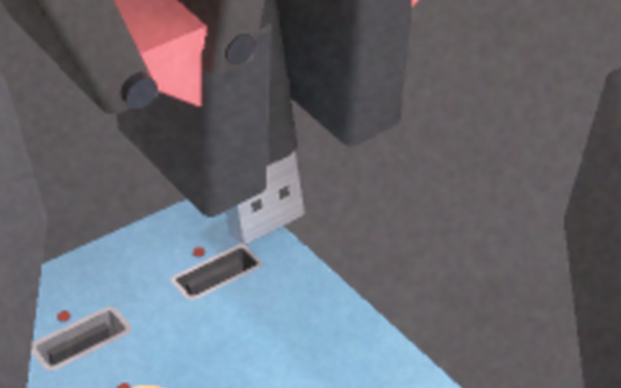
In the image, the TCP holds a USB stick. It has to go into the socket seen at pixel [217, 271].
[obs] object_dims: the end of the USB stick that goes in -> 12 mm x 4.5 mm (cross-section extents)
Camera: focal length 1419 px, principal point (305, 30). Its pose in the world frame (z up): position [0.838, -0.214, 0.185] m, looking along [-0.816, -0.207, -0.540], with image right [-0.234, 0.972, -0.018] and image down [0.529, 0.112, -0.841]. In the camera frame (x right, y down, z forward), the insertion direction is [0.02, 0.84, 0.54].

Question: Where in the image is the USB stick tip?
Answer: (267, 225)
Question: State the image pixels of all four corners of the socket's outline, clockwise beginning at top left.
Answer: (173, 279), (242, 246), (260, 264), (191, 298)
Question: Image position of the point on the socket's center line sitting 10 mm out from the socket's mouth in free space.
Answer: (213, 222)
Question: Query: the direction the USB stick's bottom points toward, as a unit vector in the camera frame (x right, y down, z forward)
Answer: [0.13, 0.91, 0.39]
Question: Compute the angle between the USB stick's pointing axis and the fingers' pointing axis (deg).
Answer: 17.6
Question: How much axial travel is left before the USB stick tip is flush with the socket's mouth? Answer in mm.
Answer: 2.5 mm
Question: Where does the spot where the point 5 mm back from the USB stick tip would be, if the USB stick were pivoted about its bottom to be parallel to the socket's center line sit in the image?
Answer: (266, 201)
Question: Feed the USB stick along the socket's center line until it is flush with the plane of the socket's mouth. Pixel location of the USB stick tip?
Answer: (267, 237)
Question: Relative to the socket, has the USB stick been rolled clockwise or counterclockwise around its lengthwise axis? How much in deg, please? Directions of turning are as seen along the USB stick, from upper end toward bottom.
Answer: 2.0° counterclockwise
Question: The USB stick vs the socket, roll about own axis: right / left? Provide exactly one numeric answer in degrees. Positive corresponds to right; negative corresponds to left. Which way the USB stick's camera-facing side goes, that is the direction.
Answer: +2.0
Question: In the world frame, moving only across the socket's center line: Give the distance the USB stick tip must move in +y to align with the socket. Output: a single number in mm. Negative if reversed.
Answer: -5.6
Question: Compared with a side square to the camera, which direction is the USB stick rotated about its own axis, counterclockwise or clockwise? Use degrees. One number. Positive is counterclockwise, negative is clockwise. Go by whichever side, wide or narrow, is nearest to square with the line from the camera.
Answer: +30.9
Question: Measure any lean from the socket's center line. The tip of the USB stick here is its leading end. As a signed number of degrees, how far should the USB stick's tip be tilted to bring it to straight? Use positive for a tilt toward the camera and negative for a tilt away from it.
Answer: -10.2°
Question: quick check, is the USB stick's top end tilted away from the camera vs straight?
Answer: yes
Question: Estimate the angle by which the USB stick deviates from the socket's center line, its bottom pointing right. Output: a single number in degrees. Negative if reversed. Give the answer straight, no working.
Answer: +5.8
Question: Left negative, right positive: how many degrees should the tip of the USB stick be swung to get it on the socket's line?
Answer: -5.8°
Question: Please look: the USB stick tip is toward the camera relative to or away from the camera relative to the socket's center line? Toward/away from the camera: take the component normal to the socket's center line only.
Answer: away
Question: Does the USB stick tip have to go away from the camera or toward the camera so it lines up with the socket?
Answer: toward
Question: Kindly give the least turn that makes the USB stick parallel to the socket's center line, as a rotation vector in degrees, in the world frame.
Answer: [-9, 8, 0]
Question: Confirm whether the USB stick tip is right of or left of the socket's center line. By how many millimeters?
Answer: 8.3 mm right
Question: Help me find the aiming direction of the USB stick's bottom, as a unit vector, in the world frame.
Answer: [0.14, 0.15, -0.98]
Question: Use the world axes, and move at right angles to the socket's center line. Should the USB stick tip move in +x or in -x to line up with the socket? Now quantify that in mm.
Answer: 9.4 mm +x
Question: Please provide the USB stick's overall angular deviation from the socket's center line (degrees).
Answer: 11.7
